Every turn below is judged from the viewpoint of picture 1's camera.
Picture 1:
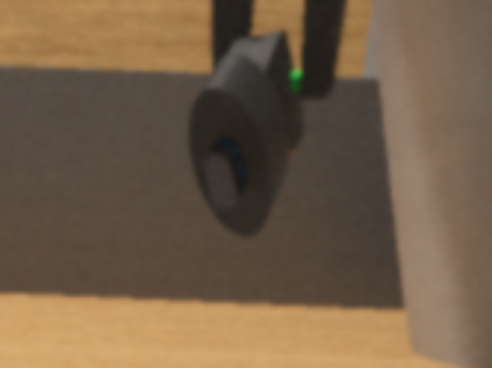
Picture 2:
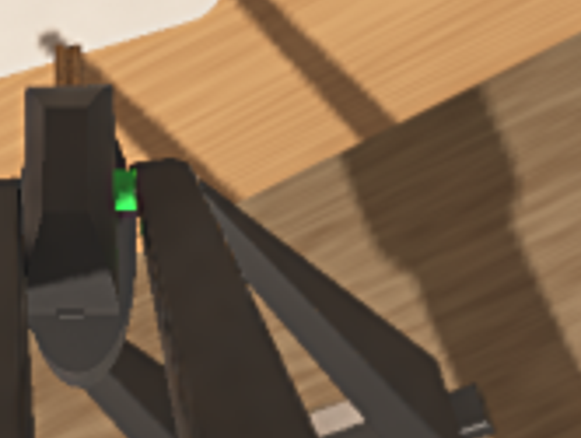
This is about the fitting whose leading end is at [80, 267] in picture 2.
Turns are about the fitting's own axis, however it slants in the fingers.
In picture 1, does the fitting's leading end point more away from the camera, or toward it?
Toward

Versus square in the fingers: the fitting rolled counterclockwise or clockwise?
Counterclockwise

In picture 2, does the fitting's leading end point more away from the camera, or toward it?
Away
